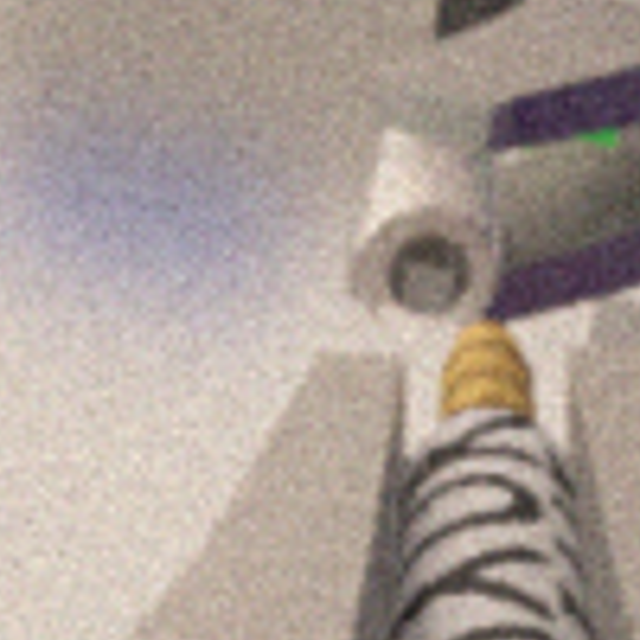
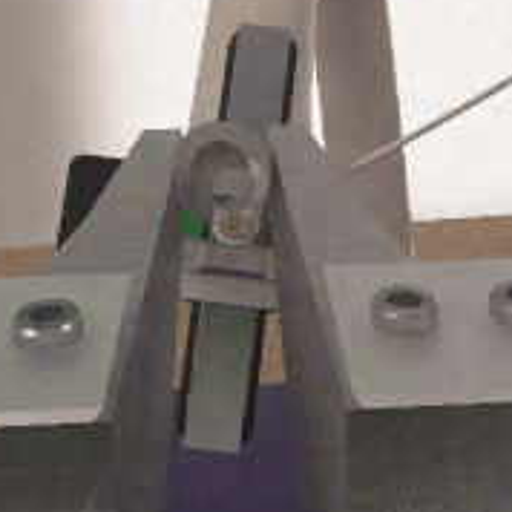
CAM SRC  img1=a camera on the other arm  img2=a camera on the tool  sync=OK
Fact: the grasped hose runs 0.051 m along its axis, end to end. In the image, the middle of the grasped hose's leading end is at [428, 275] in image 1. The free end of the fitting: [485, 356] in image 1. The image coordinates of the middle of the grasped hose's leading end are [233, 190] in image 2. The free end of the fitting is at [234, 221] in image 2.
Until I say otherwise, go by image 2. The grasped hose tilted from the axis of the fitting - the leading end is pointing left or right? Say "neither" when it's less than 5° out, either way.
neither
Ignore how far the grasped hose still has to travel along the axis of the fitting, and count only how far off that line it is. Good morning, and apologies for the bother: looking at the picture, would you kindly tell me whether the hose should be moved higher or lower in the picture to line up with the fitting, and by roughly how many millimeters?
Lower, by 5 mm
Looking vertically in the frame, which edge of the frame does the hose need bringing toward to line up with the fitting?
The bottom edge
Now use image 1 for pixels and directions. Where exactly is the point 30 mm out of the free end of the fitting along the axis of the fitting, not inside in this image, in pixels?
[483, 258]
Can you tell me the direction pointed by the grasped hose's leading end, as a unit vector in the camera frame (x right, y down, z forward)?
[0.05, 0.19, -0.98]
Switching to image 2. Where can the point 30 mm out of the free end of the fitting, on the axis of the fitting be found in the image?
[233, 219]
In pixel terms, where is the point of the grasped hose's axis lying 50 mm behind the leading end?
[220, 172]
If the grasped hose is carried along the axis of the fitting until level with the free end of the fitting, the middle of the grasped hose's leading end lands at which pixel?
[234, 195]
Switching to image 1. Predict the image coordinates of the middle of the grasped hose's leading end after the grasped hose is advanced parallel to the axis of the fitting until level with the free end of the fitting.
[422, 350]
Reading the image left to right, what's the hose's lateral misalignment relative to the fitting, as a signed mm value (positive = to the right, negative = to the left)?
-5 mm
